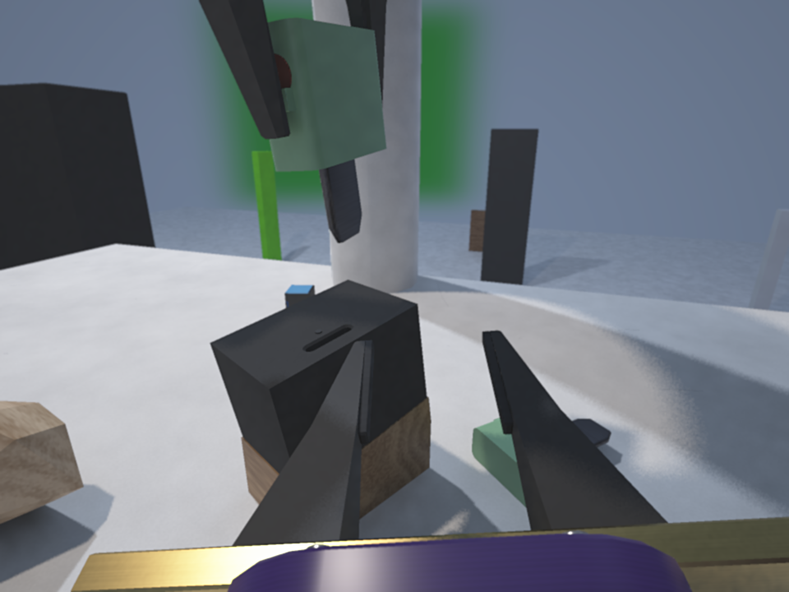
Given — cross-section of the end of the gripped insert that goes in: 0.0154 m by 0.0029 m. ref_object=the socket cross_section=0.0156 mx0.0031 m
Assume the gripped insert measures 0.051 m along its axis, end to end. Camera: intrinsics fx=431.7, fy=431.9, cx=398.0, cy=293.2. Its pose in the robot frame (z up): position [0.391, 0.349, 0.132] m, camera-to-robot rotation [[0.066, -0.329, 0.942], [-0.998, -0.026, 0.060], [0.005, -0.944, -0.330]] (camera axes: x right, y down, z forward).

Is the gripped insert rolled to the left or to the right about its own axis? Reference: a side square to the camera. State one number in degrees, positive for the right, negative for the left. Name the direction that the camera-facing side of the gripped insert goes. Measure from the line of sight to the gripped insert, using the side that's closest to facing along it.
-34

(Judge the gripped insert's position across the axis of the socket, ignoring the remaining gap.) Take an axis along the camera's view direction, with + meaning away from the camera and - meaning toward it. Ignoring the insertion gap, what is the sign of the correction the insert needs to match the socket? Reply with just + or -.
-

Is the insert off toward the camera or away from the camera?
away from the camera

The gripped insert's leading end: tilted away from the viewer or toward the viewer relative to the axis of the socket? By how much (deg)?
1° toward

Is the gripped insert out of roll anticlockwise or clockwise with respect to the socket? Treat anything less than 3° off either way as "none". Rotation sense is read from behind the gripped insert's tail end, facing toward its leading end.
anticlockwise

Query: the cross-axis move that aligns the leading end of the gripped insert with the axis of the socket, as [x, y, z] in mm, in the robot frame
[-12.7, 7.5, -2.3]

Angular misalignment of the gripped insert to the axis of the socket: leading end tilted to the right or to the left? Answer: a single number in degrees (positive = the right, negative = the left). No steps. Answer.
-1

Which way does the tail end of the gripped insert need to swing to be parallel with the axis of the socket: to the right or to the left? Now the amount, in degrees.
1° left

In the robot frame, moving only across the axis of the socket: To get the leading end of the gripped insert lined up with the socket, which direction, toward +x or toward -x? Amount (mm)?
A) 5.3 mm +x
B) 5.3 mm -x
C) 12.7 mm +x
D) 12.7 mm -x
D

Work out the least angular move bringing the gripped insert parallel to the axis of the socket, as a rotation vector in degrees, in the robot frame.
[-1, -1, 0]

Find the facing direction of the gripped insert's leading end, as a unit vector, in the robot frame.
[0.10, -0.10, -0.99]

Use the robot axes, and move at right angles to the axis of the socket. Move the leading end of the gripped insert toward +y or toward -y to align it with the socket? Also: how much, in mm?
7.5 mm +y
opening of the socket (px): [328, 337]
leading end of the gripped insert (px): [348, 237]
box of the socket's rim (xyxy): [303, 324, 353, 351]
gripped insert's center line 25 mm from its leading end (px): [334, 145]
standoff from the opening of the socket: 24.9 mm
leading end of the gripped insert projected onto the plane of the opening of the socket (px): [361, 313]
